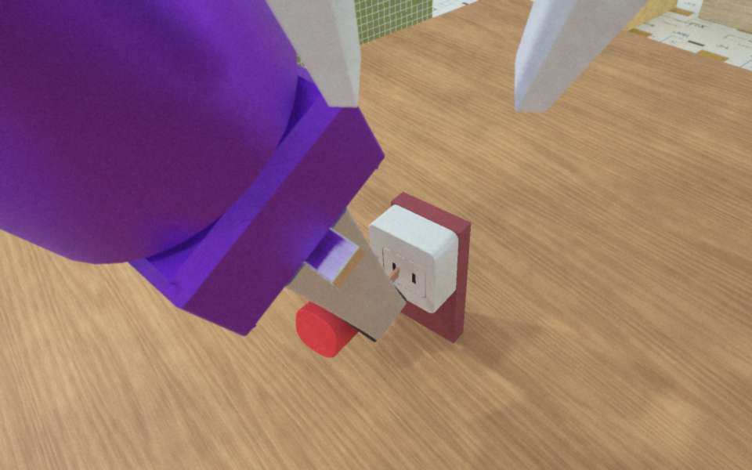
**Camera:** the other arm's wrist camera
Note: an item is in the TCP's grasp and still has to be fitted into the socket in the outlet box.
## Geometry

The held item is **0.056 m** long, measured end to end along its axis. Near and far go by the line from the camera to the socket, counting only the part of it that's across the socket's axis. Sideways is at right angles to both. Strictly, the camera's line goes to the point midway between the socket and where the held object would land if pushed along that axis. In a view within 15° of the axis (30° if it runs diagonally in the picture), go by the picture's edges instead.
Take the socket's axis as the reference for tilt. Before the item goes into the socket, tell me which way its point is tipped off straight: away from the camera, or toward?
Away
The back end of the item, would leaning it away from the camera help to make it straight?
Yes
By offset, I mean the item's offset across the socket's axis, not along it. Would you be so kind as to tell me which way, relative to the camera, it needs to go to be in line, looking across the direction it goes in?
Away from the camera
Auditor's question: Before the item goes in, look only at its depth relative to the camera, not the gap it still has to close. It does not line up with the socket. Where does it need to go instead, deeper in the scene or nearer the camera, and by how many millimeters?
Deeper in the scene, 5.6 mm
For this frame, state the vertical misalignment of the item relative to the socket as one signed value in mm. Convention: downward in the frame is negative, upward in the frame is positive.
+8.2 mm
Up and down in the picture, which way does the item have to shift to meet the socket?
Down
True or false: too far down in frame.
False
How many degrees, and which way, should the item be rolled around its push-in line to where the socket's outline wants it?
6° counterclockwise.
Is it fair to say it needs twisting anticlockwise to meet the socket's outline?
Yes
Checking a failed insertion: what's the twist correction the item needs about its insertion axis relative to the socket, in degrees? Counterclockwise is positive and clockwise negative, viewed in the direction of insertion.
6°
